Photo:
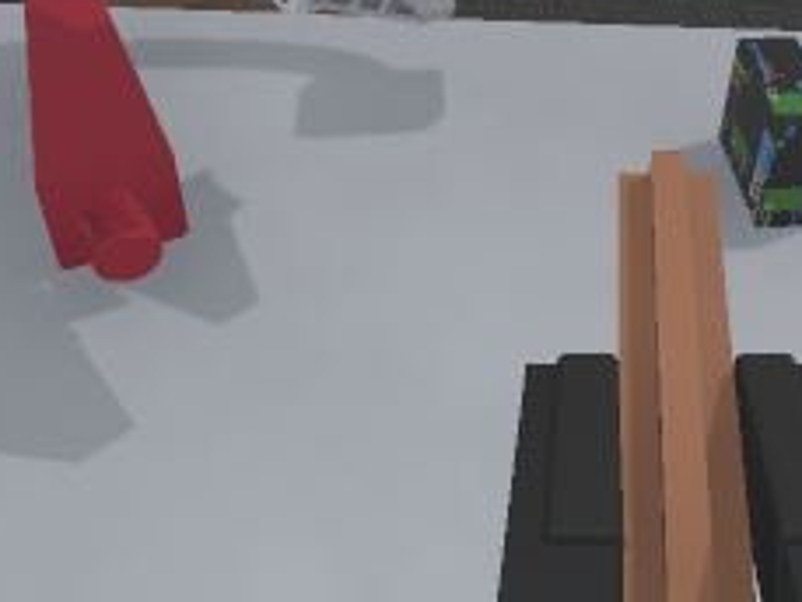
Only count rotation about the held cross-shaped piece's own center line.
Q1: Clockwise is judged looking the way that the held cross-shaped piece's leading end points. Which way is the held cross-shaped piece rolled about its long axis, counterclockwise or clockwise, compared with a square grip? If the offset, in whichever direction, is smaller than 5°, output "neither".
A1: neither
